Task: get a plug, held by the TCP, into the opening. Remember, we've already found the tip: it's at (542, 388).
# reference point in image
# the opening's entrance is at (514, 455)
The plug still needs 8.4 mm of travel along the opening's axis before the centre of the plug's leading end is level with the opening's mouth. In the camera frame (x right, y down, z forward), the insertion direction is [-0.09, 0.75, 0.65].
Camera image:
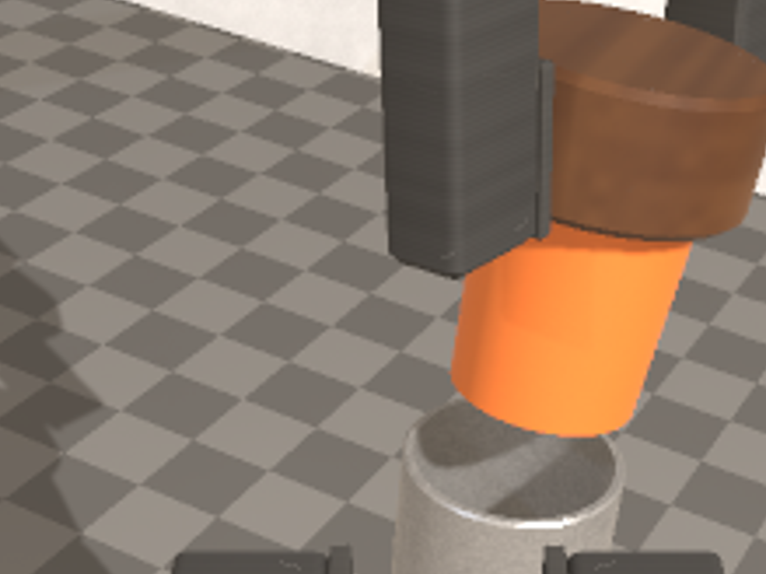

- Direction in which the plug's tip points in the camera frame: [-0.19, 0.81, 0.55]
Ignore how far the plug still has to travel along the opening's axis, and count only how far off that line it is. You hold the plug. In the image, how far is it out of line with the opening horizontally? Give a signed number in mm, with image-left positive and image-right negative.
-2 mm
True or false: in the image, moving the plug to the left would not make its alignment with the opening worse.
True
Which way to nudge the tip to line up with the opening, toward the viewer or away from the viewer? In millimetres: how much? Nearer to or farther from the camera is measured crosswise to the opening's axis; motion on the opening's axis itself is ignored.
Toward, 3 mm
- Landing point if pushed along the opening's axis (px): (533, 444)
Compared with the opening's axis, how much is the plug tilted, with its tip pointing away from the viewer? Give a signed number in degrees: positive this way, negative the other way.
-6.9
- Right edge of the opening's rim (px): (615, 470)
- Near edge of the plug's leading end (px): (536, 431)
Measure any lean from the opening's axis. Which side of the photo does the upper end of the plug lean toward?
The right.
